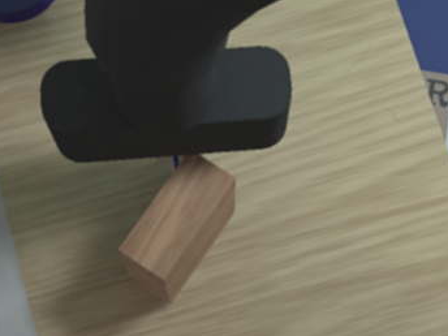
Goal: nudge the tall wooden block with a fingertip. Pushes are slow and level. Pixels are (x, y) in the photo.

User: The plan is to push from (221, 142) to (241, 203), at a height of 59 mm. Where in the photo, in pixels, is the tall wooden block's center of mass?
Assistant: (180, 229)

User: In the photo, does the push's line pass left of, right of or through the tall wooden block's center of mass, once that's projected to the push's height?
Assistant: Right of it

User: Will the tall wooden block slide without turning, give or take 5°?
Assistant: No.
